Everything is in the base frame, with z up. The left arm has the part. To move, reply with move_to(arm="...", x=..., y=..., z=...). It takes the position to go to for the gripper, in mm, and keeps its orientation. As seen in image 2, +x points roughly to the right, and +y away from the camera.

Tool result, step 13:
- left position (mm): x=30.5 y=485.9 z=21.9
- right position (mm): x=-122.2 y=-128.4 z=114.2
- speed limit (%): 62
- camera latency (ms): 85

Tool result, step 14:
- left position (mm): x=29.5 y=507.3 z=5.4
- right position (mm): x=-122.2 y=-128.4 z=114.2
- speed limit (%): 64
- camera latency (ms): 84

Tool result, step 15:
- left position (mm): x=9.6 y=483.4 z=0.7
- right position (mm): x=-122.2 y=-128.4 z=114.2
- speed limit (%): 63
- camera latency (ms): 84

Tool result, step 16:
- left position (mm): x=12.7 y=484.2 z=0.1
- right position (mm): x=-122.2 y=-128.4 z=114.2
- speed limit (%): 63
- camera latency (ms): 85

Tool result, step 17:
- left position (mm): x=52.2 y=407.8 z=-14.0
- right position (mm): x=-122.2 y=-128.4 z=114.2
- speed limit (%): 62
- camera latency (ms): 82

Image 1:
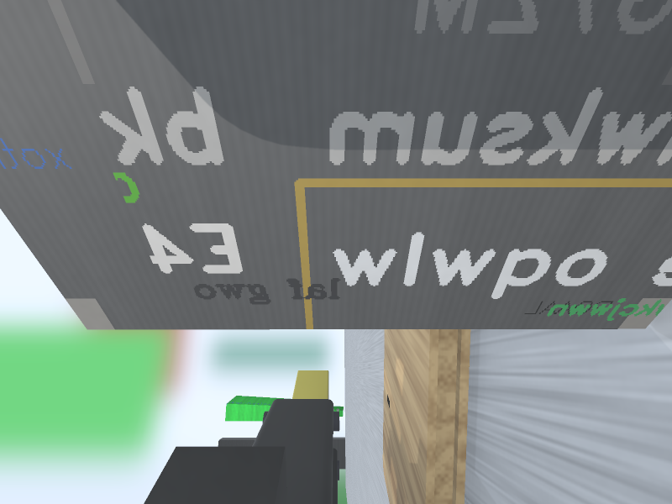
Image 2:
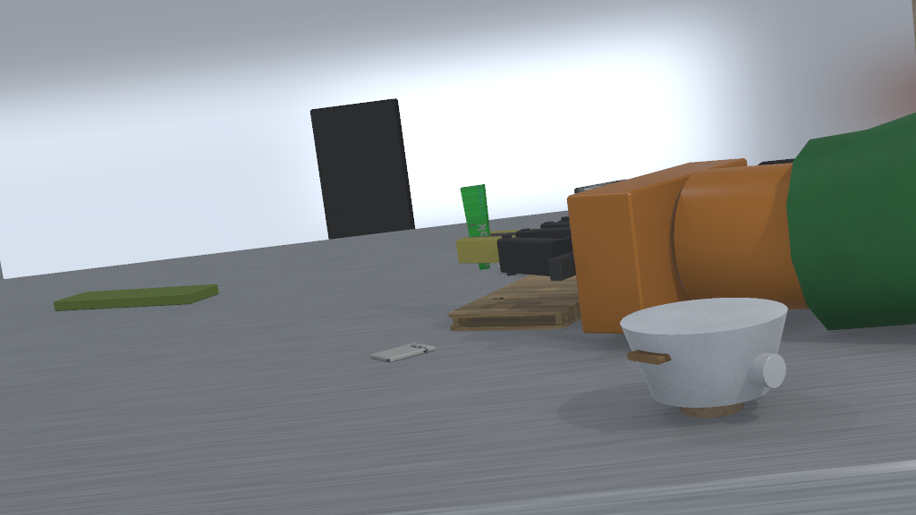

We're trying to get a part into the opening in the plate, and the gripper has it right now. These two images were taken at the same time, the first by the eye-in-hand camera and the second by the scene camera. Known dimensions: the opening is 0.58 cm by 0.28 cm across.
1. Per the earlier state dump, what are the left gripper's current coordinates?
x=52.2 y=407.8 z=-14.0
